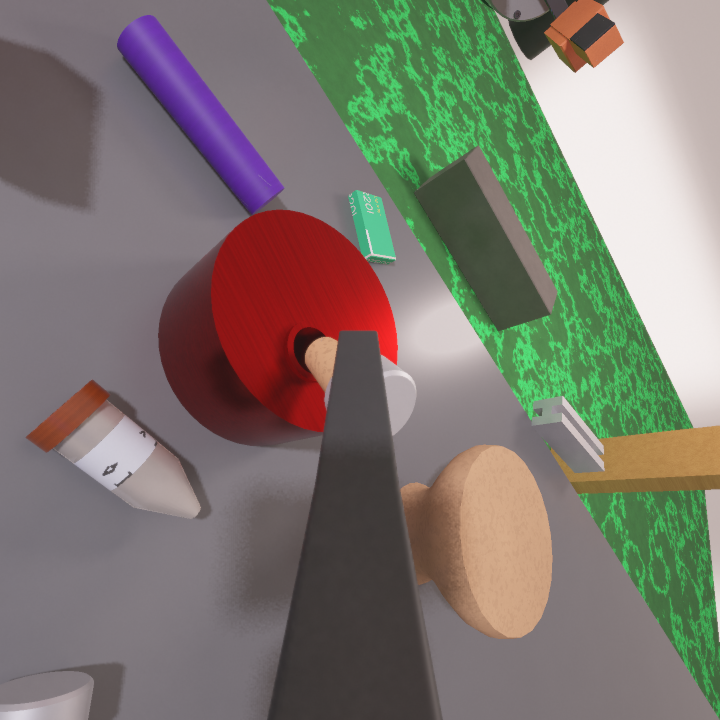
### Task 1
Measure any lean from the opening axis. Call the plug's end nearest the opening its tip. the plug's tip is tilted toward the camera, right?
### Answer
no
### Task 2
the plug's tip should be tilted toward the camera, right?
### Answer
yes
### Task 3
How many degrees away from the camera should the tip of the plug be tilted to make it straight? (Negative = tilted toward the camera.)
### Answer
-24°
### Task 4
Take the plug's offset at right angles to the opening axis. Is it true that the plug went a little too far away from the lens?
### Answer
No
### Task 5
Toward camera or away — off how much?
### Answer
2.5 mm toward the camera.
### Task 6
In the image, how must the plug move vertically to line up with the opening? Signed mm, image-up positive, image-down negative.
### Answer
+2.4 mm
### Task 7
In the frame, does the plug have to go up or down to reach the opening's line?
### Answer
It has to go up in the frame.
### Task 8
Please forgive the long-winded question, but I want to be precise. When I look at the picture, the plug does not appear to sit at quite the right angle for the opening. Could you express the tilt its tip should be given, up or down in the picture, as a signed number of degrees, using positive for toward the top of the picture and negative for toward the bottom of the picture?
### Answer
-34°
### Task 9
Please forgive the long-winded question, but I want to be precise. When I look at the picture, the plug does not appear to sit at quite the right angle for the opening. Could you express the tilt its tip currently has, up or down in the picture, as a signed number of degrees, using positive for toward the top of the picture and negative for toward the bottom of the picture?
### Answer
+34°
